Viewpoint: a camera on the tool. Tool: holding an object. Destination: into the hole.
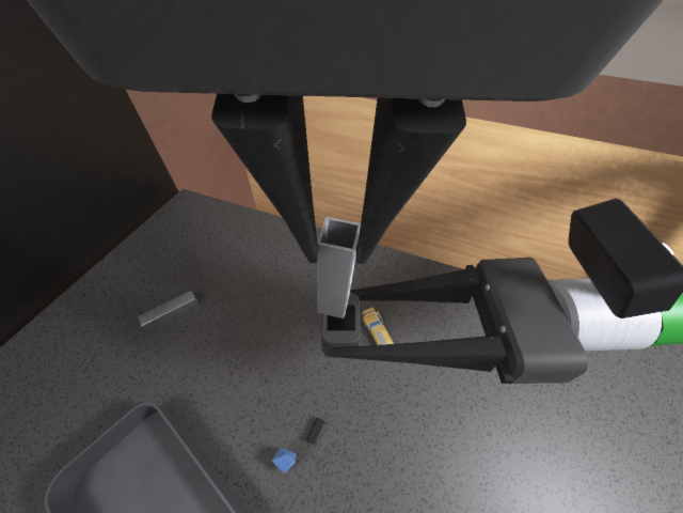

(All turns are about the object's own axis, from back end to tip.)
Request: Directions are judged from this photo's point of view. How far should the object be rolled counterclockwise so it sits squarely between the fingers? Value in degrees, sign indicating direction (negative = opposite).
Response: +12
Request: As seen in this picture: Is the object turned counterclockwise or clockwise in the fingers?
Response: Clockwise
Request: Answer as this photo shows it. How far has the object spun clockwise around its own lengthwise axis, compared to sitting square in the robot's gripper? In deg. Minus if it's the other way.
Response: +12
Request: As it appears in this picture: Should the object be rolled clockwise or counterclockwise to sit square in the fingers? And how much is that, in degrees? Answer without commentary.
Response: 12° counterclockwise
